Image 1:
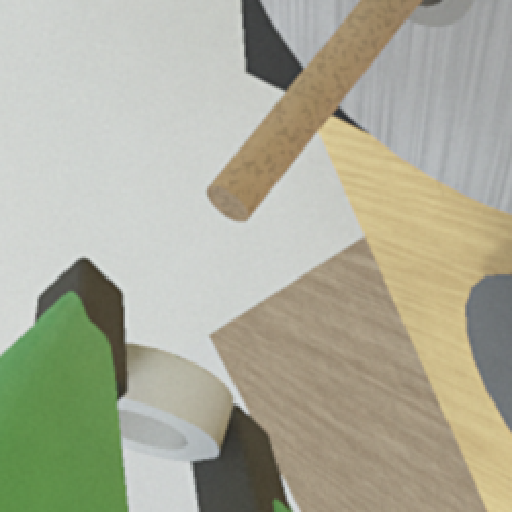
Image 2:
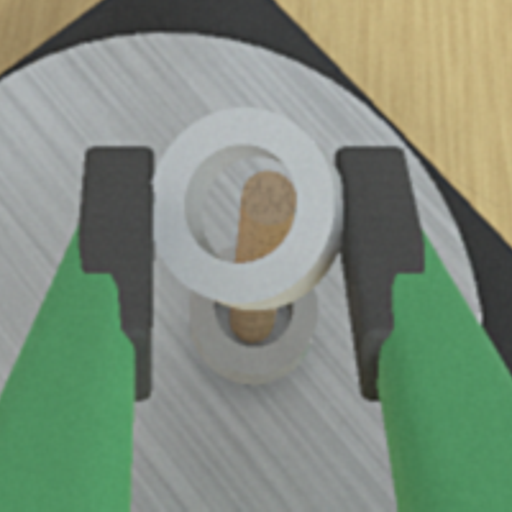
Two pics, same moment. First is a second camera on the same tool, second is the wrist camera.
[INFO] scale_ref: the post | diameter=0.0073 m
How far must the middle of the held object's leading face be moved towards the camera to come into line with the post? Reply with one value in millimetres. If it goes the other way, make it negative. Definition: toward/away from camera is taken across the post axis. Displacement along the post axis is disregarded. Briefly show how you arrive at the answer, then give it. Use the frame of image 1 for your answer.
Image 1: leading end at (156, 377), post at (227, 204)
Image 2: leading end at (256, 213), post at (269, 197)
Let g be the gap along the axis, d the offset away from image 1's camera, and s the offset to the right in image 1
s ≈ 7.0 mm
In image 1 it looks 22.2 mm out along the axis: 0.9 g + 0.43 d - 0.01 s = 22.2
In image 2 it looks -1.9 mm out along the axis: 0.34 g + 0.83 d - 0.44 s = -1.9
Solving: g = 29.9 mm, d = -10.8 mm
=> -10.8
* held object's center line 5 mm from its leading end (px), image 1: (144, 413)
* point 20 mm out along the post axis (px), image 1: (143, 308)
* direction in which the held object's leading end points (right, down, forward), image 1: [0.29, -0.89, 0.35]
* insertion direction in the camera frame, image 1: [0.59, -0.75, 0.31]
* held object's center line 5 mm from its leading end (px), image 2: (245, 206)
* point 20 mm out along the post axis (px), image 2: (277, 139)
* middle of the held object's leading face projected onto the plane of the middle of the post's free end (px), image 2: (246, 293)
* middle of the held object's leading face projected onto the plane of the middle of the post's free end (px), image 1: (288, 208)
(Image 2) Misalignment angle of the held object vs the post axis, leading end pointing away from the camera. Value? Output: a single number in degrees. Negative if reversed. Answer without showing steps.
12
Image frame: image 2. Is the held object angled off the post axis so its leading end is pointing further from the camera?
yes
